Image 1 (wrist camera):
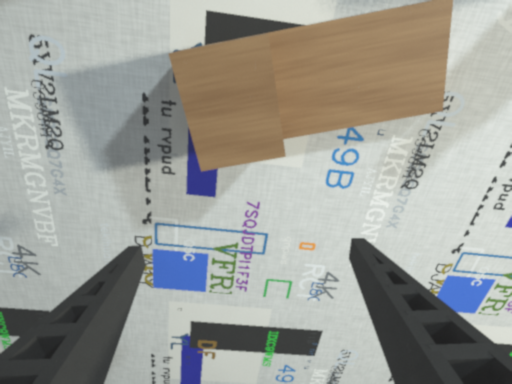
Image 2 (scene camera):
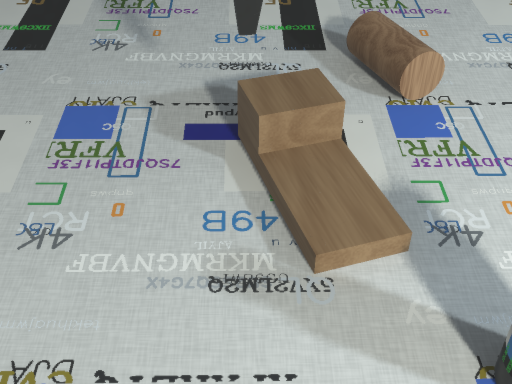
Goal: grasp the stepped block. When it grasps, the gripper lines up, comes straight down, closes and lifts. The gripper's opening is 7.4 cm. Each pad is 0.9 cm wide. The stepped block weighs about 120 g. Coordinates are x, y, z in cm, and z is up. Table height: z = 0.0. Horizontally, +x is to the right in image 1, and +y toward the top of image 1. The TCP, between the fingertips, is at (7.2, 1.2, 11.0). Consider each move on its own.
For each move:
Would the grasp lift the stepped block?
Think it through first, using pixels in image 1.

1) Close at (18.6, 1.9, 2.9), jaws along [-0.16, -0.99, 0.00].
Open fingertips: (417, 207) and (471, 88)
Their height above the table: 2.9 cm
Way in: clear.
Between the pads: nothing. They close 1.4 cm short of it.
Answer: No.

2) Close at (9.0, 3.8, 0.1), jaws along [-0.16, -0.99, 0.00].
Open fingertips: (265, 164) and (288, 47)
Their height above the table: 0.1 cm
Way in: a finger hits the stepped block at (300, 41).
Answer: No.

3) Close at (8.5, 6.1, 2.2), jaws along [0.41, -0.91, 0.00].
Open fingertips: (241, 5) and (295, 138)
Their height above the table: 2.2 cm
Way in: clear.
The fingers overlap it by 2.2 cm from their tips.
They meet a corner or a slope.
That's too steep for friction to hold.
Answer: No.

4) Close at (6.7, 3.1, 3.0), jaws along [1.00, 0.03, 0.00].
Open fingertips: (172, 137) and (304, 133)
Their height above the table: 3.0 cm
Way in: clear.
The fingers overlap it by 1.4 cm from their tips.
Width at the pads: 4.7 cm
Once gripped, the pads press on it about 10° from head-on.
Weight: about 120 g
Center of mass: (285, 88), 3.6 cm horizontally from the middle of where it's gripped
The pads can hold that.
Answer: Yes.

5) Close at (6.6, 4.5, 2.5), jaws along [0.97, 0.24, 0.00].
Open fingertips: (173, 124) and (302, 92)
Their height above the table: 2.5 cm
Way in: clear.
The fingers overlap it by 2.0 cm from their tips.
Width at the pads: 4.6 cm
Once gripped, the pads press on it head-on.
Weight: about 120 g
Center of mass: (285, 88), 3.1 cm horizontally from the middle of where it's gripped
The pads can hold that.
Answer: Yes.
